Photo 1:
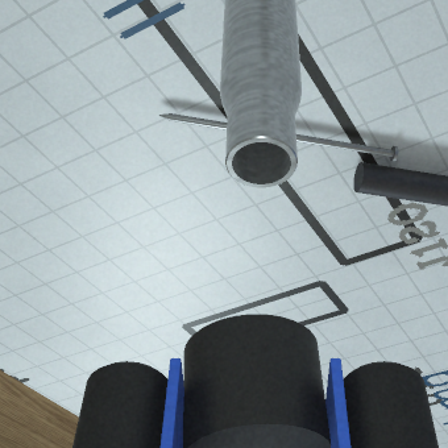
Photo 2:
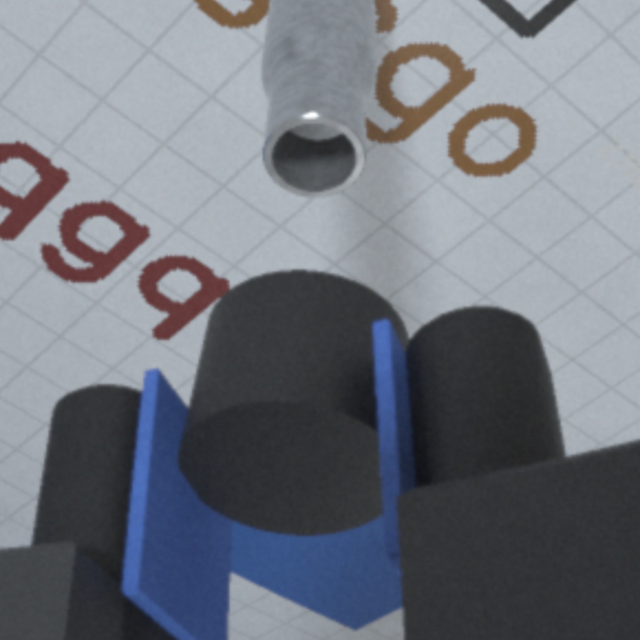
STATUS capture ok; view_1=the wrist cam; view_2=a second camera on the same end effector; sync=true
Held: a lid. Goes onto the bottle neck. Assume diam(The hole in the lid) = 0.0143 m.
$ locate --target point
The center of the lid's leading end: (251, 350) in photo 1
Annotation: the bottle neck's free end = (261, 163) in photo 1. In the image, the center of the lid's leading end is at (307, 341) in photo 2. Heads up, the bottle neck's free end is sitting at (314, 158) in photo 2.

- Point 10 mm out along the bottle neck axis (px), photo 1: (261, 206)
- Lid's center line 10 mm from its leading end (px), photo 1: (255, 416)
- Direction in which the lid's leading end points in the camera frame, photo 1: [-0.06, -0.73, 0.68]
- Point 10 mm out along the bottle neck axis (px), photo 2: (311, 210)
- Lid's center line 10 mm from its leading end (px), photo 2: (296, 423)
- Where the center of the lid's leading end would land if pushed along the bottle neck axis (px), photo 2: (318, 132)
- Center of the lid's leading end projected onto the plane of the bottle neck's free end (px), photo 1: (251, 177)
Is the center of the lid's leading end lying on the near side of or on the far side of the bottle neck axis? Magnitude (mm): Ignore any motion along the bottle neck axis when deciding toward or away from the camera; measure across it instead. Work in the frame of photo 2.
3.8 mm to the near side
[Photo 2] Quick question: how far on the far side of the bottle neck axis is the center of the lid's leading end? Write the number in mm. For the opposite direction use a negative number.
-3.8
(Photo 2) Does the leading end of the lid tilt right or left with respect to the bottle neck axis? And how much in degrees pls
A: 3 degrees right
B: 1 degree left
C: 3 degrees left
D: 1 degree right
A
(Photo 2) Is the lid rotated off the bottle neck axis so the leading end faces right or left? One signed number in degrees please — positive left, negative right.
-3
